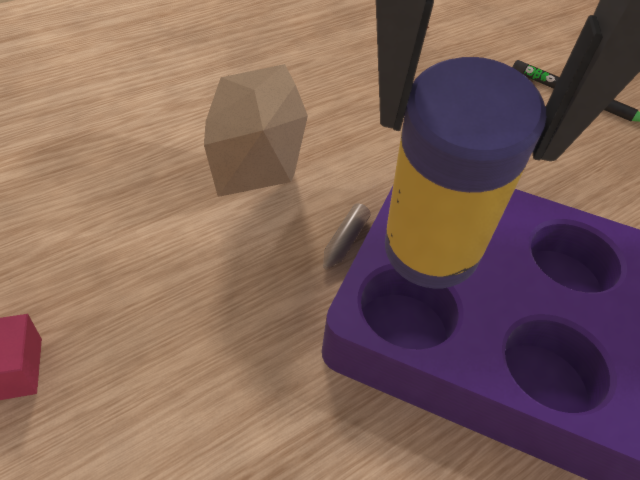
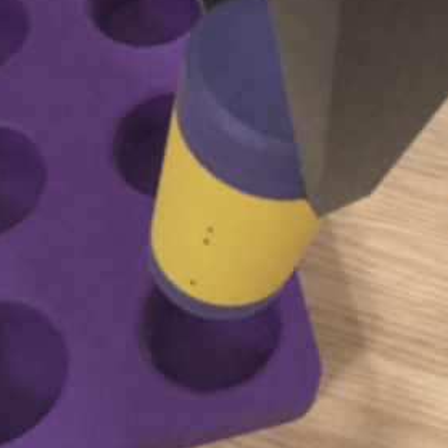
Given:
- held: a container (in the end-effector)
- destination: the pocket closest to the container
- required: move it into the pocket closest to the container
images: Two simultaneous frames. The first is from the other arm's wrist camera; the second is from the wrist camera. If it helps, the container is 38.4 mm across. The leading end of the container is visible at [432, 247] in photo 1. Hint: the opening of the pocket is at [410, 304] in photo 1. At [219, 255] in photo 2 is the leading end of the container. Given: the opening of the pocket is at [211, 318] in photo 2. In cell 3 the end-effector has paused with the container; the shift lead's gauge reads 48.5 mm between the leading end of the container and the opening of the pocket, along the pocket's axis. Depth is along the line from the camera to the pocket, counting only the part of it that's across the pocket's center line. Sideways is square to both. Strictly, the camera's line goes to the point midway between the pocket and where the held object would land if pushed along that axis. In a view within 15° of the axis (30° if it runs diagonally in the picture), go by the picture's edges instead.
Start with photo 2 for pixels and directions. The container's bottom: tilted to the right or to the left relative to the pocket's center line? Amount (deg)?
Left, 13°

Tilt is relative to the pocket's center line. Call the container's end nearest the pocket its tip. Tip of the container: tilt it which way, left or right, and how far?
13° to the right
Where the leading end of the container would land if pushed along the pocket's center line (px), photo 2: [228, 310]
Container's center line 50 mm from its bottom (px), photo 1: [454, 173]
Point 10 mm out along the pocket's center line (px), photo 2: [209, 309]

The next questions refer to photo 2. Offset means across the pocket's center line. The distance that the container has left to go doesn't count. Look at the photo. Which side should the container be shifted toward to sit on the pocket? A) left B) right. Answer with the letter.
A

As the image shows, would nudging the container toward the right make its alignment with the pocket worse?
Yes
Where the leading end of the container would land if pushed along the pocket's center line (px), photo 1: [409, 314]
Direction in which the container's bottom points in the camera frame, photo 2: [-0.29, 0.48, 0.83]
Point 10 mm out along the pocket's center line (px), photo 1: [414, 291]

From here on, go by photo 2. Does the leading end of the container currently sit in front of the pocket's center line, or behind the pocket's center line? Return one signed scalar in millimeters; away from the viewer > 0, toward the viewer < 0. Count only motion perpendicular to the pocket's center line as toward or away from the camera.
1.5

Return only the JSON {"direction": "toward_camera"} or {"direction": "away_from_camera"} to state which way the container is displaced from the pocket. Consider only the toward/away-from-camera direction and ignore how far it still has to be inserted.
{"direction": "away_from_camera"}

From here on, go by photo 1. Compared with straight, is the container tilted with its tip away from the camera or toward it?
It's tilted with its tip away from the camera.
